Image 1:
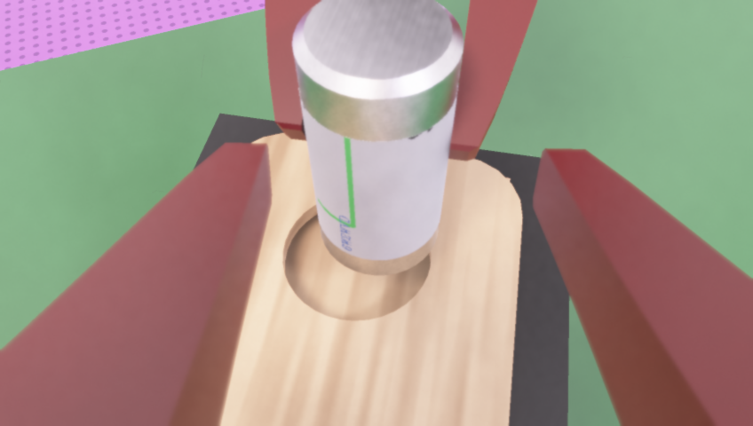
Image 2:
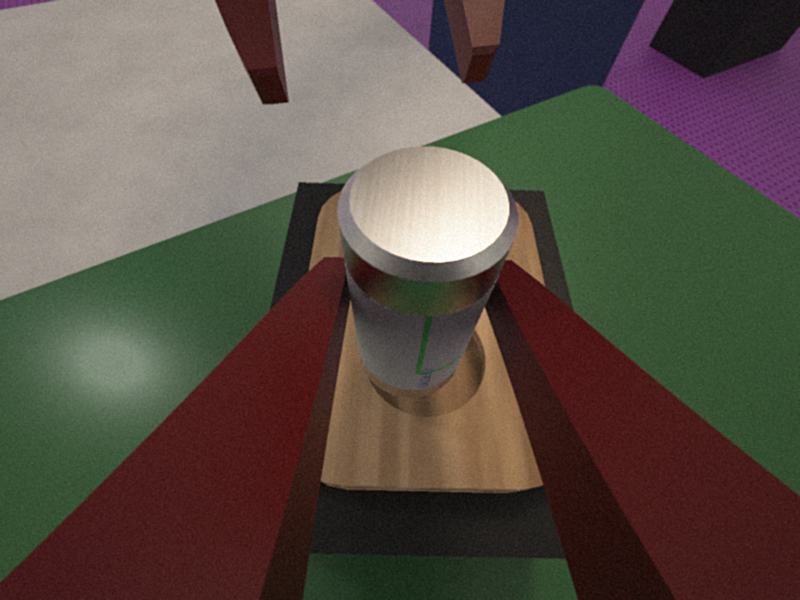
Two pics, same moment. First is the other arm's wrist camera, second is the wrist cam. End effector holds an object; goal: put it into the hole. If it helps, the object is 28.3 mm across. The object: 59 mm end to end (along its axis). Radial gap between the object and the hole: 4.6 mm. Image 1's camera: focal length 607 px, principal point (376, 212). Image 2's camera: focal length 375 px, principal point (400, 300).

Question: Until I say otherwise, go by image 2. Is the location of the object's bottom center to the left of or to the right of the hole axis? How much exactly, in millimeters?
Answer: Left, 5 mm

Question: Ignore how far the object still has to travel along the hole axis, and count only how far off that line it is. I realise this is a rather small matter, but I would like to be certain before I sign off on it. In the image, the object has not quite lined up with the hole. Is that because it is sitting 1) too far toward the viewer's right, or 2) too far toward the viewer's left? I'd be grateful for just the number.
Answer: 2

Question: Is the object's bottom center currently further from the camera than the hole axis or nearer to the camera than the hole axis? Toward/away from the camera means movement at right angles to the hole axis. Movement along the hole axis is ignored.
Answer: Nearer

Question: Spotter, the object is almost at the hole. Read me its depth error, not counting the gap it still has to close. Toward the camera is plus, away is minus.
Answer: +3 mm
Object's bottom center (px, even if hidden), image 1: (379, 228)
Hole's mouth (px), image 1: (357, 252)
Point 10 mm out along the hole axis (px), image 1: (355, 230)
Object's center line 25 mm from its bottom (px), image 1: (378, 161)
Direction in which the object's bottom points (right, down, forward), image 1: [0.01, 0.58, 0.82]
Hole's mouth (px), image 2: (425, 355)
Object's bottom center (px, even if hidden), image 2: (409, 350)
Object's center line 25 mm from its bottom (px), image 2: (415, 307)
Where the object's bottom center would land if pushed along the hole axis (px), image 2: (408, 362)
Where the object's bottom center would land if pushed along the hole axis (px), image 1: (379, 247)
